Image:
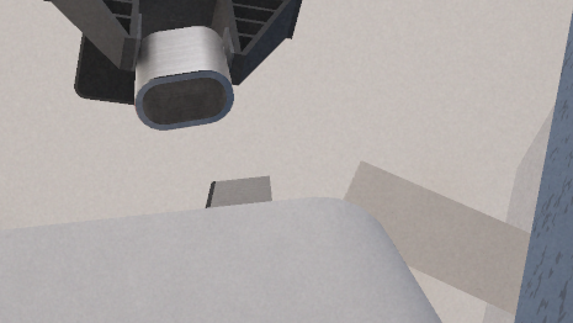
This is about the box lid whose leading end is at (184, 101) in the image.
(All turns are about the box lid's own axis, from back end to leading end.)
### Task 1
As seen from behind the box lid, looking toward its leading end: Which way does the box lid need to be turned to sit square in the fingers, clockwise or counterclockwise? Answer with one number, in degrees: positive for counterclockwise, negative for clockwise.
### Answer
19
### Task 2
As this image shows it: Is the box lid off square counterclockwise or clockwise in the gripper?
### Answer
counterclockwise
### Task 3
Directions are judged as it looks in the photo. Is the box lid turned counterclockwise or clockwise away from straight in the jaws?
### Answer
counterclockwise
